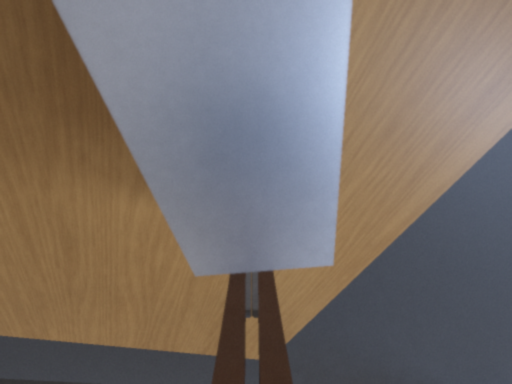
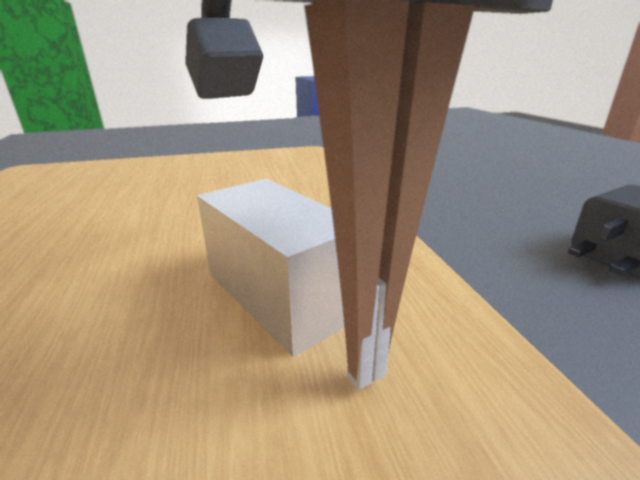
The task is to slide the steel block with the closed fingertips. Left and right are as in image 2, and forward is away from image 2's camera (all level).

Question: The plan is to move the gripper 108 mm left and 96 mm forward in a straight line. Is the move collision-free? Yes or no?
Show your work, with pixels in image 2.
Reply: Path of the gripper's tip: [366, 376] to [169, 252]
Height above the table: 5 mm to 5 mm
After 24 mm, a finger hits the steel block at [287, 257].
Answer: No
